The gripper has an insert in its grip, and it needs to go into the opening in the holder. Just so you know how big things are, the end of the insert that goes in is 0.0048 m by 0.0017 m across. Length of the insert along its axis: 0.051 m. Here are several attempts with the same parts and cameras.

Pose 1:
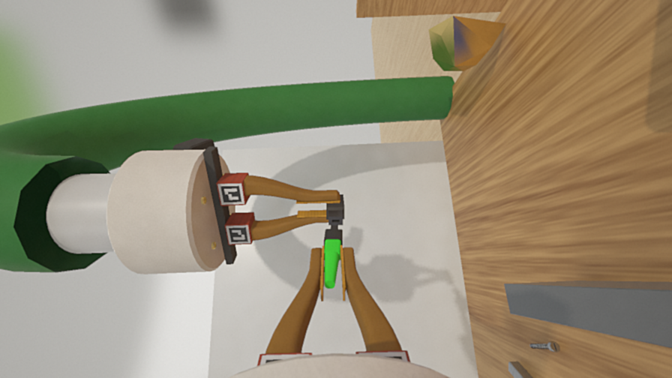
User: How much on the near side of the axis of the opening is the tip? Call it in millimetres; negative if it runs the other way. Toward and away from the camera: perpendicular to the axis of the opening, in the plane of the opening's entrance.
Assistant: 2.0
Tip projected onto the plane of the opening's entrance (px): (334, 218)

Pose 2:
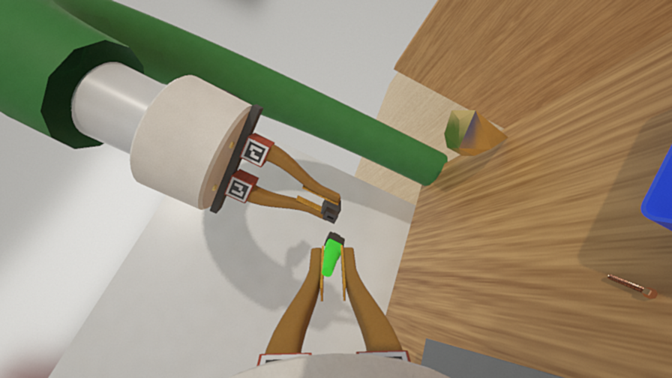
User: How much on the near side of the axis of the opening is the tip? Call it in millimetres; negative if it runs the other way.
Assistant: 1.8
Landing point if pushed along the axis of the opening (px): (337, 215)

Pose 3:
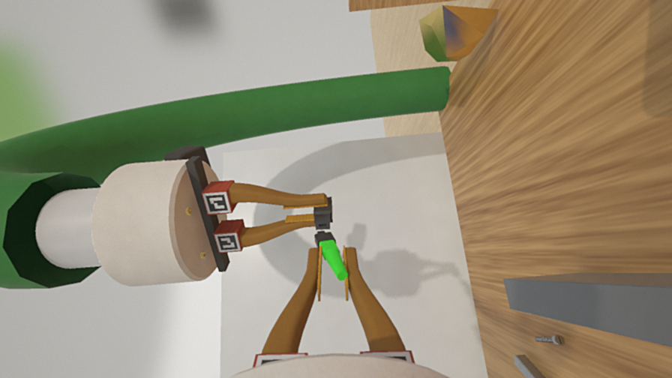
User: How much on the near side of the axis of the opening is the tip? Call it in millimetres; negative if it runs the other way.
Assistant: -0.2
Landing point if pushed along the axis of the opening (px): (321, 225)

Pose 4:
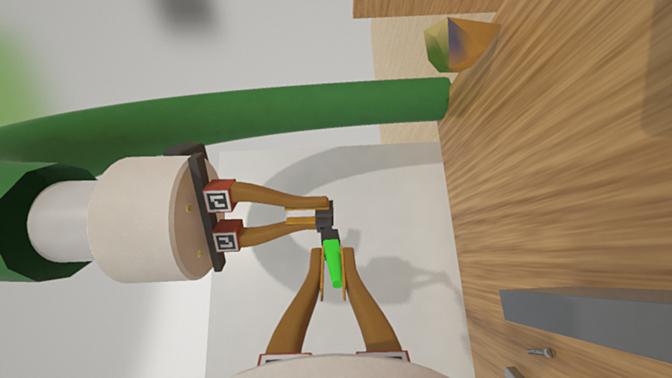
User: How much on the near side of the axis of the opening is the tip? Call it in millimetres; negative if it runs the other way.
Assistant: 4.2
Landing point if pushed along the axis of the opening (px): (328, 222)

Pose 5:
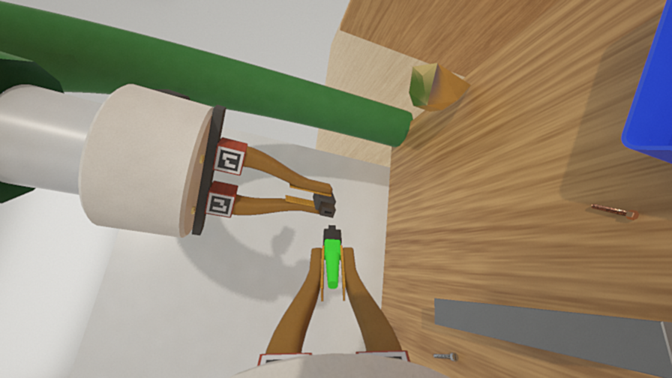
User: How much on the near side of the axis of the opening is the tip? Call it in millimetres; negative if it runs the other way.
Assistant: 0.0
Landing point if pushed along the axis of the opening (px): (328, 212)

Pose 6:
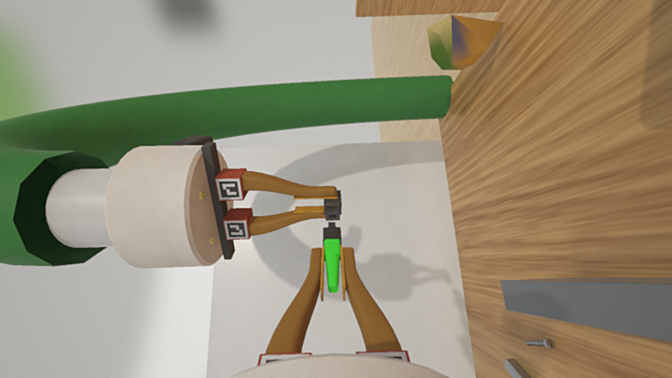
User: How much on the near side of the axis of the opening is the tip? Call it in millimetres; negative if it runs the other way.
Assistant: 2.4
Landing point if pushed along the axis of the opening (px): (331, 213)
